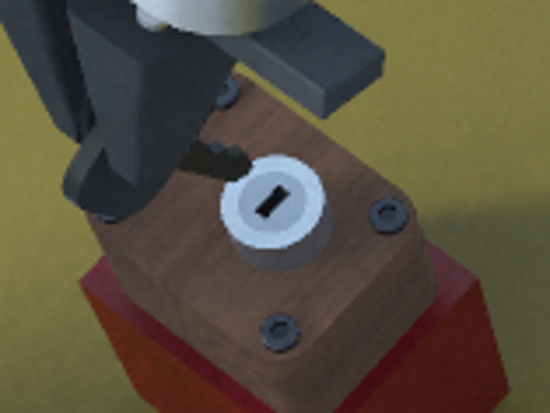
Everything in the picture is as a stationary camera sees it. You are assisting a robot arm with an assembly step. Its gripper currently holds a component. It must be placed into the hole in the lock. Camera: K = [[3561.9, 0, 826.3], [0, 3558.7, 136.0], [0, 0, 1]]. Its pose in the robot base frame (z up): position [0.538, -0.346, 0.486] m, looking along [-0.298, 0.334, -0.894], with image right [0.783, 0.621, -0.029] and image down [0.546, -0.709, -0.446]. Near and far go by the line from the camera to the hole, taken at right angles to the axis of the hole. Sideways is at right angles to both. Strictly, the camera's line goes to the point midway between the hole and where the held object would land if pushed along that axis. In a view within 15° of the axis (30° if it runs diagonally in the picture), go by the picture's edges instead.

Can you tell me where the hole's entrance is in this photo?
(272, 202)

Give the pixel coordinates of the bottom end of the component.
(246, 166)

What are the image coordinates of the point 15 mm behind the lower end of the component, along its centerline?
(207, 156)

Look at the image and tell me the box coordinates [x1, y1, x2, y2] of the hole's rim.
[254, 184, 290, 219]

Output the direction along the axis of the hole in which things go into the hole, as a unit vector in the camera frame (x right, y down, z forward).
[0.03, 0.45, 0.89]

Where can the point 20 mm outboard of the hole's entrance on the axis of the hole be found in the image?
(252, 151)

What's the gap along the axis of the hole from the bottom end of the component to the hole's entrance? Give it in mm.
31 mm

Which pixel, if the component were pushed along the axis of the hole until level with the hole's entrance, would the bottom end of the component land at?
(277, 244)

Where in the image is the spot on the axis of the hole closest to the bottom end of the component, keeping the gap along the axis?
(240, 122)

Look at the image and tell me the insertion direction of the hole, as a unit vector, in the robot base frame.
[0.00, 0.00, -1.00]

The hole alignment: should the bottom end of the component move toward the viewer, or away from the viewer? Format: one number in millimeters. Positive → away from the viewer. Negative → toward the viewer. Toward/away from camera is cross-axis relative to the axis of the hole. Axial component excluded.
8

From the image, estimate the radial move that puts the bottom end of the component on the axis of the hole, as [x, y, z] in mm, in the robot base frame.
[-6.3, 5.5, 0.0]

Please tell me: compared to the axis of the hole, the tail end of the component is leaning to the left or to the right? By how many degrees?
20° left

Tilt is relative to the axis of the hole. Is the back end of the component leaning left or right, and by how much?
Left, 20°

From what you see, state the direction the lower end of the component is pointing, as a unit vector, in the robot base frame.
[-0.02, 0.40, -0.92]

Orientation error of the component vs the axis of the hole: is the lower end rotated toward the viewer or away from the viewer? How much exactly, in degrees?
13° away

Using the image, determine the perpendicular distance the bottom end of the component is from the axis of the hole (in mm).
8
